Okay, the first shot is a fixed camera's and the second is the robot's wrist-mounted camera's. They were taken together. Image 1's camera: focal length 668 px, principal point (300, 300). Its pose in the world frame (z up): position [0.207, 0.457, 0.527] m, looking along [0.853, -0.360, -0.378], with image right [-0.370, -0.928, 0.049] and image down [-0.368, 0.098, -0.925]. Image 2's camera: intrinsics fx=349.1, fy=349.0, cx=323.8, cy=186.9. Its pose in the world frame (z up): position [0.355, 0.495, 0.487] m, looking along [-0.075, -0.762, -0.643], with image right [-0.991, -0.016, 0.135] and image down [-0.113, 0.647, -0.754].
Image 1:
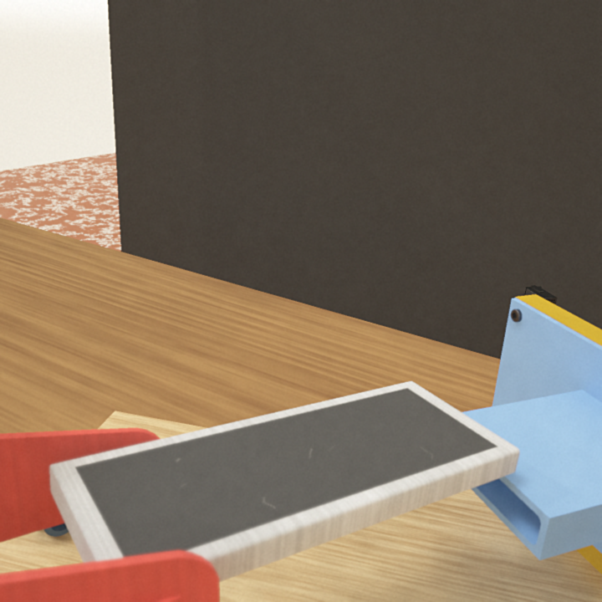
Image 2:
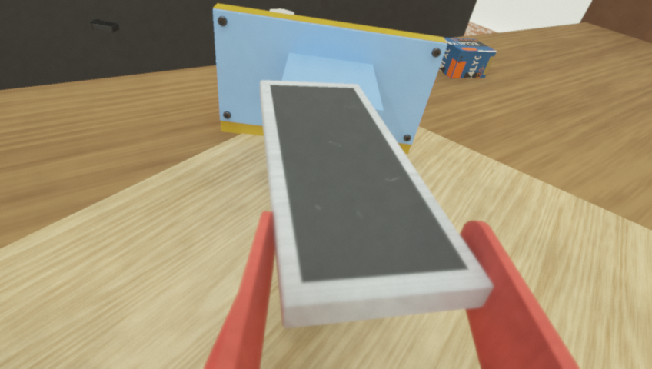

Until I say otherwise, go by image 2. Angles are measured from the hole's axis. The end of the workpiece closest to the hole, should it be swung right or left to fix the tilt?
It should be swung right.
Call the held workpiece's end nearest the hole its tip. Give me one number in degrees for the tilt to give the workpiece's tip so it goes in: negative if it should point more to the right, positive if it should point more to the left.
-11°
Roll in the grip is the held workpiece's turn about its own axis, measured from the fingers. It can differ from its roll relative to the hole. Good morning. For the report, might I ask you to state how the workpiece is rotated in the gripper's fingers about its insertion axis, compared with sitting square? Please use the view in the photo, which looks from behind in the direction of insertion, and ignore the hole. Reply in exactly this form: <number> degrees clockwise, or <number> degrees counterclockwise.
4 degrees clockwise
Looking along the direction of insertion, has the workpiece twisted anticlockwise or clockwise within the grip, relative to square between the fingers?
clockwise
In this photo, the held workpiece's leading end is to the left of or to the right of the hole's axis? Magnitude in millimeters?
Left, 10 mm
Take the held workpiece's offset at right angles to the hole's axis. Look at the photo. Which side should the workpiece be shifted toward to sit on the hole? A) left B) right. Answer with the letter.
B
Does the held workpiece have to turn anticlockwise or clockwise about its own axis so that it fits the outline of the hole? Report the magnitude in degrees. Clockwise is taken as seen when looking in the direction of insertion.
Clockwise, 1°
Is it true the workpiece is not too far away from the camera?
Yes
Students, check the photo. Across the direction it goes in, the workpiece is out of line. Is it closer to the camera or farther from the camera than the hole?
Closer
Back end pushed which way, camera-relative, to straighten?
Away from the camera.
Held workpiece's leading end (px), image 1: (458, 423)
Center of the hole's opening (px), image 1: (485, 481)
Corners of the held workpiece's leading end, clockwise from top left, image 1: (410, 379), (521, 449), (515, 474), (407, 401)
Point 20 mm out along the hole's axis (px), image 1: (430, 494)
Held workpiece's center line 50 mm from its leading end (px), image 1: (330, 460)
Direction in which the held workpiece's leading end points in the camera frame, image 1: [0.84, -0.11, 0.54]
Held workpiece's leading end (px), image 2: (310, 90)
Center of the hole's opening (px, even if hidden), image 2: (329, 116)
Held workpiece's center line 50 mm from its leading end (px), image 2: (330, 143)
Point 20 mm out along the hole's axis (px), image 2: (328, 137)
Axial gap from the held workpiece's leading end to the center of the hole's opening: 5 mm
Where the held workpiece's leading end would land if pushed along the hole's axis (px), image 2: (310, 86)
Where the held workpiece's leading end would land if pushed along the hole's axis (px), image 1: (471, 420)
